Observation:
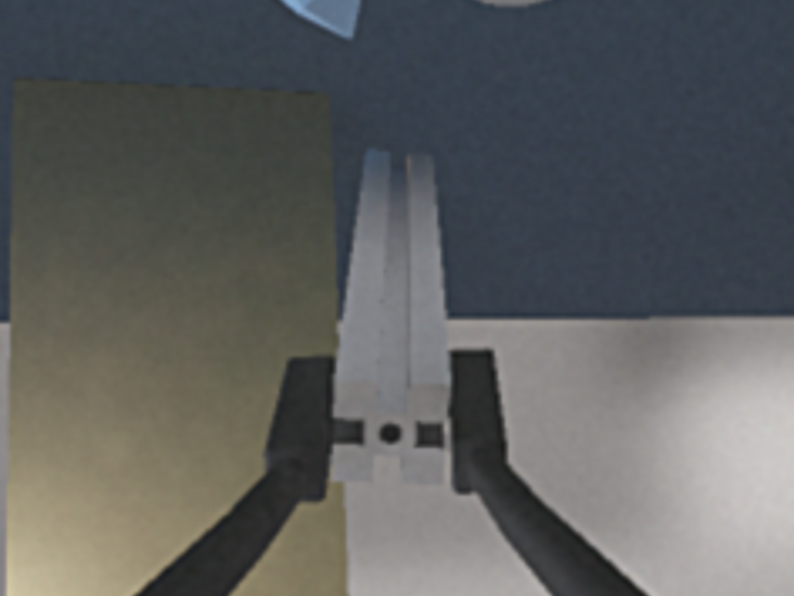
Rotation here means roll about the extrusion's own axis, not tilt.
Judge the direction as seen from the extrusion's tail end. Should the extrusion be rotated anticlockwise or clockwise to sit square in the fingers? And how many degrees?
anticlockwise, 6.5 degrees
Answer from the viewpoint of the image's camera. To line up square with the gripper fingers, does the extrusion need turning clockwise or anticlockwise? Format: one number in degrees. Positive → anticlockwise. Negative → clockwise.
6.5
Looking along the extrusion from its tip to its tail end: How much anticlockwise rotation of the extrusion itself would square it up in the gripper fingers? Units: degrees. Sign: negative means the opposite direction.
-6.5
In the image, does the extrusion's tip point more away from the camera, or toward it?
away
